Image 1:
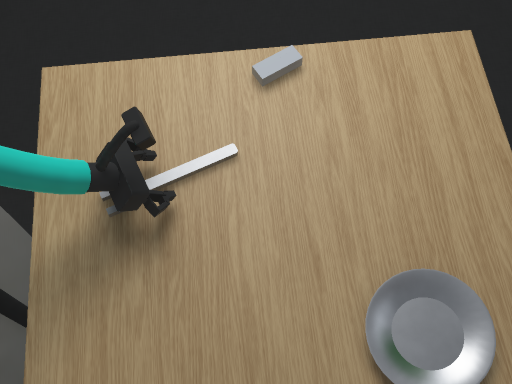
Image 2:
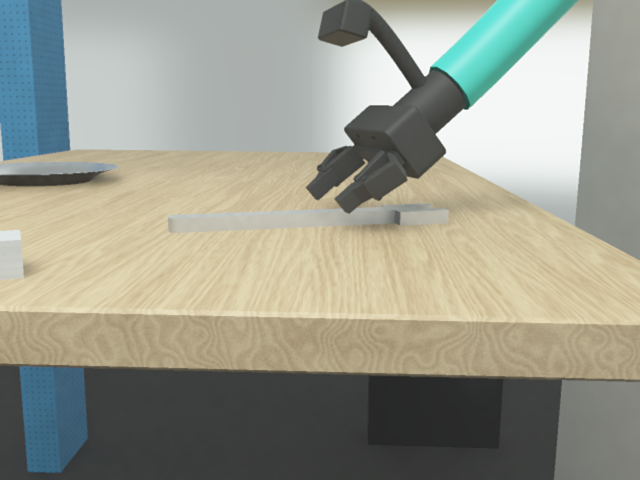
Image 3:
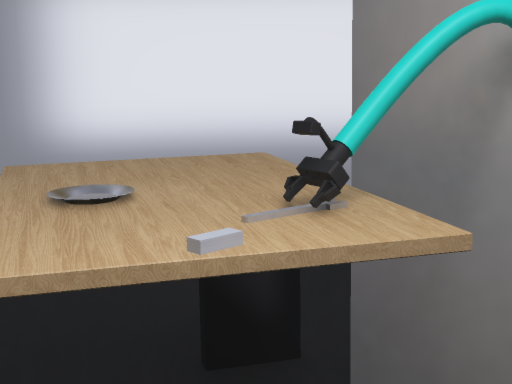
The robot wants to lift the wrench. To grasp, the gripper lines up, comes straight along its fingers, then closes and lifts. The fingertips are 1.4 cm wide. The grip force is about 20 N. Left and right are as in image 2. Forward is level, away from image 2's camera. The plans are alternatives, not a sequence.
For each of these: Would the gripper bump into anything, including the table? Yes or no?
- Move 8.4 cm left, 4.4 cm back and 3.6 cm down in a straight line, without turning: Yes
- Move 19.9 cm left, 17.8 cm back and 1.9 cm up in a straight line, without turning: No
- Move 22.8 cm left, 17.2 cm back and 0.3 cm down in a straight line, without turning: Yes
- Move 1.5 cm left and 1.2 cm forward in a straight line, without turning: No
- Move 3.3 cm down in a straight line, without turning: Yes
